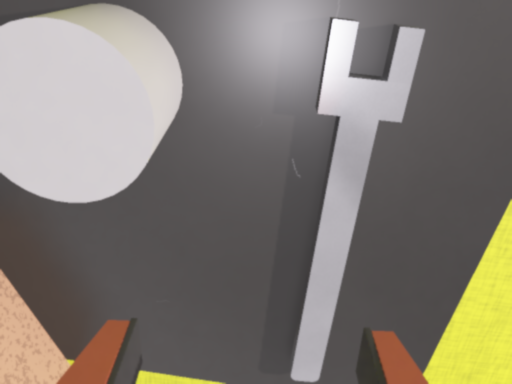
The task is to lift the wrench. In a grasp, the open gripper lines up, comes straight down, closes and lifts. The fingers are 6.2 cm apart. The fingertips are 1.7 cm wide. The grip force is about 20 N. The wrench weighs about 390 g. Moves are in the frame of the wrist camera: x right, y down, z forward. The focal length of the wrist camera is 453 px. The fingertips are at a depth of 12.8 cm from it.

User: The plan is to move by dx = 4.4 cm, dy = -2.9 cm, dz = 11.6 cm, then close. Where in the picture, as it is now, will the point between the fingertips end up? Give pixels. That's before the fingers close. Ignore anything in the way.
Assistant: [334, 218]

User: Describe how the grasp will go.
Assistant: It's held firmly, and lifts cleanly.
